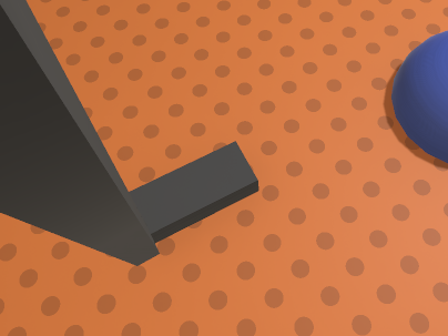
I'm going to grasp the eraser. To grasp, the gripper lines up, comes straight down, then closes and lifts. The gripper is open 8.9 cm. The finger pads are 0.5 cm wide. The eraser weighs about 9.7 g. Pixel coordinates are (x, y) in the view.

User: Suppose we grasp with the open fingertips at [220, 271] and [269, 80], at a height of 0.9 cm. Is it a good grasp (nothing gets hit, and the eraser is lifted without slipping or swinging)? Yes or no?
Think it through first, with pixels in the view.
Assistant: Way in: clear.
The fingers overlap it by 0.2 cm from their tips.
They meet a corner or a slope.
That's too steep for friction to hold.
Answer: No
